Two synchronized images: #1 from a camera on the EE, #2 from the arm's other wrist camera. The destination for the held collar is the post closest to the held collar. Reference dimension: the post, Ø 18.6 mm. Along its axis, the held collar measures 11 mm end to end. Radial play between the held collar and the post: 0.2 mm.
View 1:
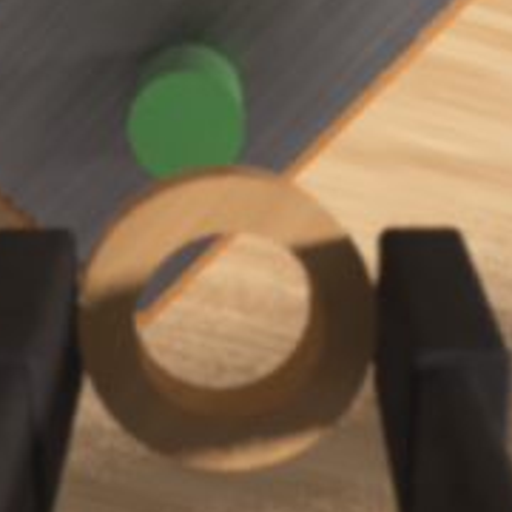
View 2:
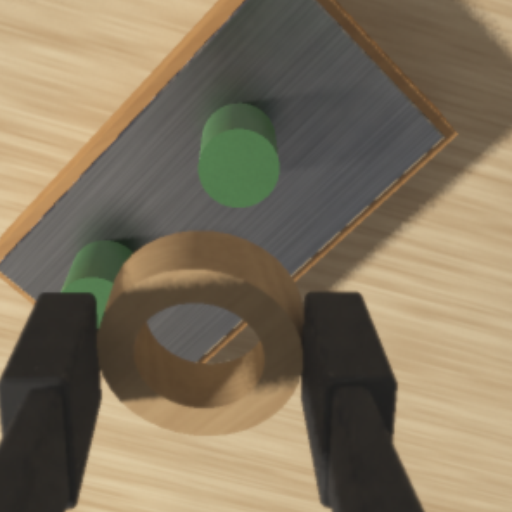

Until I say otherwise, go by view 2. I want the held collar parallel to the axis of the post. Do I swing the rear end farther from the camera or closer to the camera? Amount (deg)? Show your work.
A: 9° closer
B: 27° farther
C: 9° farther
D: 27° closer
If it were straight, the held collar would be seen about 26° from end-on
It's seen about 35° from end-on
Its rear end leans 35 - 26 = 9° farther from the camera, so its leading end points closer to the camera
=> A

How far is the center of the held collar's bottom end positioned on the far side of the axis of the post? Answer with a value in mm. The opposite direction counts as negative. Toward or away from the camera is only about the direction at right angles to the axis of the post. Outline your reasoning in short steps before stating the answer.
View 2: leading end at (206, 314), post at (238, 169)
View 1: leading end at (221, 302), post at (186, 129)
Let g be the gap along the axis, d the offset away from view 2's camera, and s the offset to the right in view 2
s ≈ -5.0 mm
In view 2 it looks 22.2 mm out along the axis: 0.29 g + 0.95 d + 0.04 s = 22.2
In view 1 it looks 18.3 mm out along the axis: 0.24 g - 0.97 d + 0.05 s = 18.3
Solving: g = 77.3 mm, d = 0.0 mm
=> 0.0

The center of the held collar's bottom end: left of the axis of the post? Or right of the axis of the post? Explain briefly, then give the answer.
Leading end at (206, 314), post at (238, 169)
Gap along the axis ≈ 76.8 mm
Pushed straight on, it lands at (216, 167)
Its miss has a component of 21.9 px left
Scale that way ≈ 4.38 px/mm
Offset = 21.9 / 4.38 = 5.0 mm
=> Left

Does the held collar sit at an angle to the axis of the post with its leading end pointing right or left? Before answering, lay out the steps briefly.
Leading end at (206, 314)
10 mm back along its center line: (199, 353)
If it were straight, that would be at (203, 345)
The difference has a component of 4.2 px left
At about 6.89 px/mm, that's 4.2 / 6.89 = 0.6 mm
Its rear end leans asin(0.6 / 10) = 3° that way, so its leading end points right
=> Right
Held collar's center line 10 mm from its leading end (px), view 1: (229, 323)
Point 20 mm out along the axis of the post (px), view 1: (184, 161)
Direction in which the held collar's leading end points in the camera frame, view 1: [-0.10, -0.19, 0.98]
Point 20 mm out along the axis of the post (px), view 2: (238, 197)
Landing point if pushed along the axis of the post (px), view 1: (217, 131)
